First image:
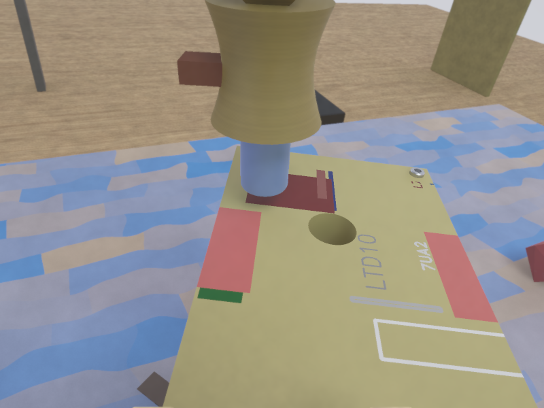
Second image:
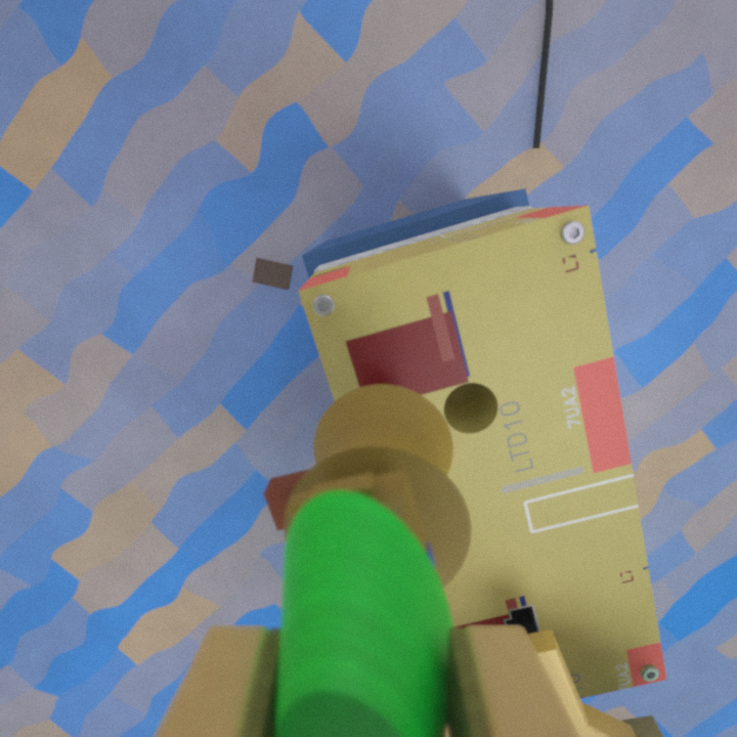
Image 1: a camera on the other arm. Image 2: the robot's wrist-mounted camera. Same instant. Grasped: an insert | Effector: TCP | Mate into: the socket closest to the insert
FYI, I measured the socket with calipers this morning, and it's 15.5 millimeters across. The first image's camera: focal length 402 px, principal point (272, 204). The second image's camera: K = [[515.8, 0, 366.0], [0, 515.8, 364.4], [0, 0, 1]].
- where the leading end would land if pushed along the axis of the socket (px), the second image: (384, 403)
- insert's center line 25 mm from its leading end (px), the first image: (266, 110)
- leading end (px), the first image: (264, 183)
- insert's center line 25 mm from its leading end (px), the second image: (382, 455)
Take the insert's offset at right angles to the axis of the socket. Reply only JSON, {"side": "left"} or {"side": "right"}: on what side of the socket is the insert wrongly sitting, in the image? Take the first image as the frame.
{"side": "left"}
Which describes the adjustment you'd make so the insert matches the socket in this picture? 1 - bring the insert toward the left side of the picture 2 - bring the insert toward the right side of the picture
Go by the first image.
2
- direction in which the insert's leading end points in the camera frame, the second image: [0.06, -0.28, 0.96]
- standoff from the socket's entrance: 8.1 mm
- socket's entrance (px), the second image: (470, 408)
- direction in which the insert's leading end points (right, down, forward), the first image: [-0.04, 0.81, 0.59]
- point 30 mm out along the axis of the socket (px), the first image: (353, 145)
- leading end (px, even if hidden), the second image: (385, 413)
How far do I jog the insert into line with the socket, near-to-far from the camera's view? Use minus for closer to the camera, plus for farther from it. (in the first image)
-6.4 mm
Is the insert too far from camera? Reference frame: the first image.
Yes
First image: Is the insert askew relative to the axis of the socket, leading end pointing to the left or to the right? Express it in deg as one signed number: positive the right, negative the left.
3.7
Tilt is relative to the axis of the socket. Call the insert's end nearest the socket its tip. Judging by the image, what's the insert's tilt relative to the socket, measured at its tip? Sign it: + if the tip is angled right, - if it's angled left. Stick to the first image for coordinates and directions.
3.7°
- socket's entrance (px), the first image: (332, 228)
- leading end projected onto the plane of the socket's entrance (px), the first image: (262, 203)
